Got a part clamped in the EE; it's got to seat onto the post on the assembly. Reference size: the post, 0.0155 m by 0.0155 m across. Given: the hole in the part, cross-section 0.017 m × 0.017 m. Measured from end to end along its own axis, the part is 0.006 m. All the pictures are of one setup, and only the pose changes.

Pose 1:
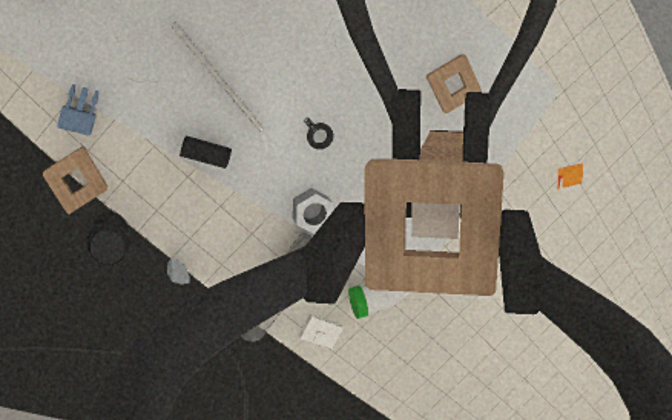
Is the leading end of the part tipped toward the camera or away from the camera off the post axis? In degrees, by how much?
0°

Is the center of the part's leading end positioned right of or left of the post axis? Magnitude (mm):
0.0 mm

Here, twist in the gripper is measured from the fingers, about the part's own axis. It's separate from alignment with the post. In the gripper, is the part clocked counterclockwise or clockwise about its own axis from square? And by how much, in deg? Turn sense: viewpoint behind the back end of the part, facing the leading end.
0°
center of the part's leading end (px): [433, 225]
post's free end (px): [435, 215]

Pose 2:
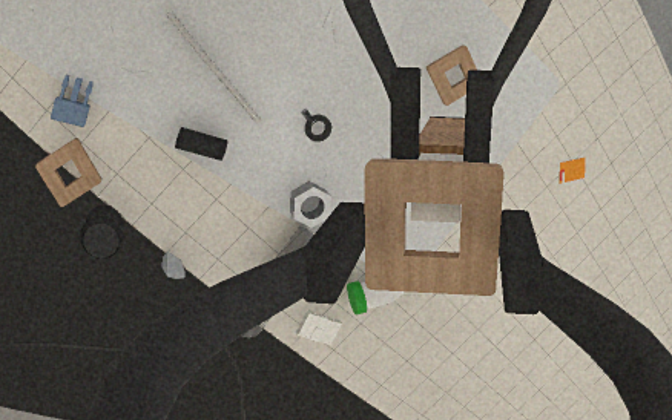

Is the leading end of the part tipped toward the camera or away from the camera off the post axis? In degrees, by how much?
0°

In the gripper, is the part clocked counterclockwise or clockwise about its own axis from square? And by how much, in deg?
0°
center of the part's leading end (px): [433, 225]
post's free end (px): [435, 197]

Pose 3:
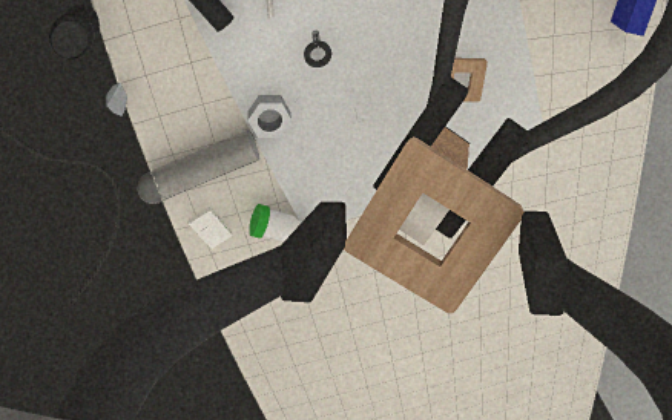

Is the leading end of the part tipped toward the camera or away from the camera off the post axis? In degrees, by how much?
0°

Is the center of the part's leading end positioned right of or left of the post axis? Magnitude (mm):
right, 5.9 mm

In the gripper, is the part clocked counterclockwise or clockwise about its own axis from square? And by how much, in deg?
clockwise, 31°
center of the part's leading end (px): [433, 225]
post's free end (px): [416, 213]

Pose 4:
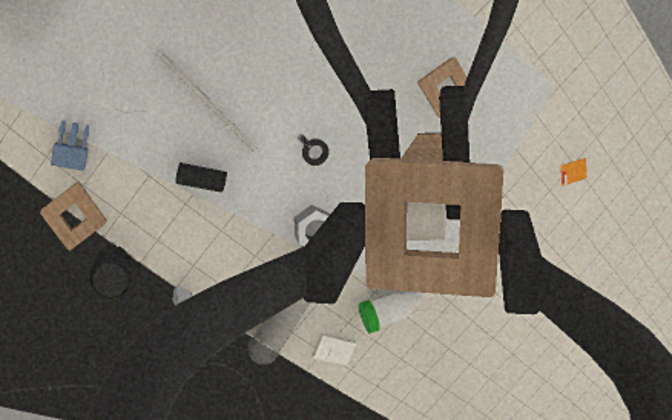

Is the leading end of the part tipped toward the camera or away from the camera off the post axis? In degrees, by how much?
toward, 1°

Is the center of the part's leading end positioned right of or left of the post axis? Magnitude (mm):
right, 5.3 mm

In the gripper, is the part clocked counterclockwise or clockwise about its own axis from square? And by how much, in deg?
0°
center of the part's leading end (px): [433, 225]
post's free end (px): [418, 217]

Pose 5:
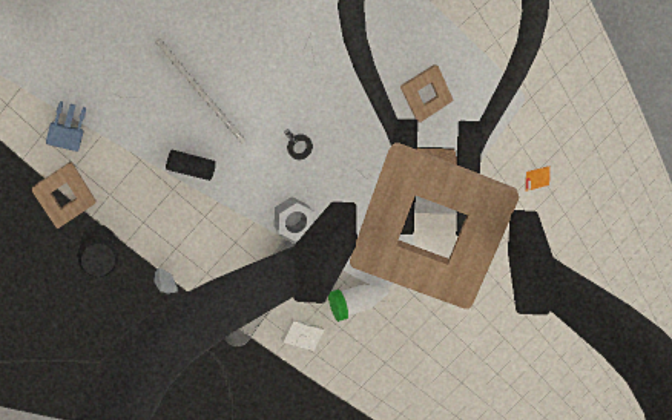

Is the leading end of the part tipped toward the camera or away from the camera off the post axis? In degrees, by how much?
0°

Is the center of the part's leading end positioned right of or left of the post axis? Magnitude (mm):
left, 0.6 mm

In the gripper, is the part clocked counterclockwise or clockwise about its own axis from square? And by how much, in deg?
clockwise, 19°
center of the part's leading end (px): [433, 225]
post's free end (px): [434, 233]

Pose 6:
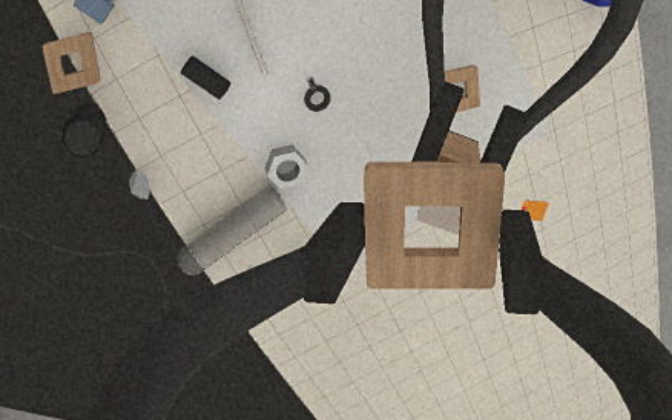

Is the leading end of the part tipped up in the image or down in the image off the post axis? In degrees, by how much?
up, 11°

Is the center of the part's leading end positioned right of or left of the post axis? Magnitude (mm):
left, 3.2 mm

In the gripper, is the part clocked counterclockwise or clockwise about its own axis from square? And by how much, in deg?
clockwise, 1°
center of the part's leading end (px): [432, 223]
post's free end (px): [444, 207]

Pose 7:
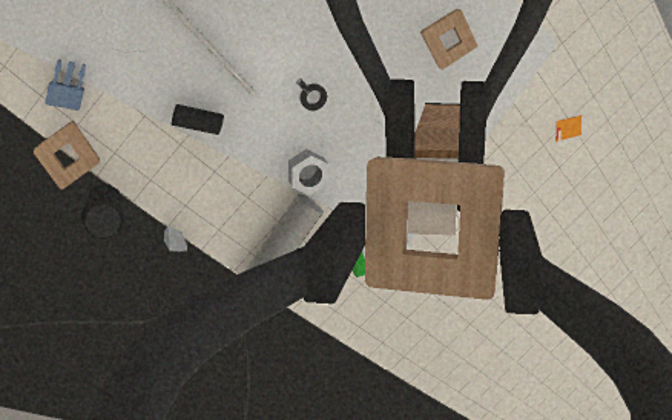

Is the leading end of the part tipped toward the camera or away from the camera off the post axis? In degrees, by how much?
away, 8°

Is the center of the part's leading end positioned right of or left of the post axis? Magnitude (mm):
right, 1.4 mm

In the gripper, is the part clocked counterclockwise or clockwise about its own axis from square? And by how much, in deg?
clockwise, 1°
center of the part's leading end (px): [434, 225]
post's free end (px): [432, 212]
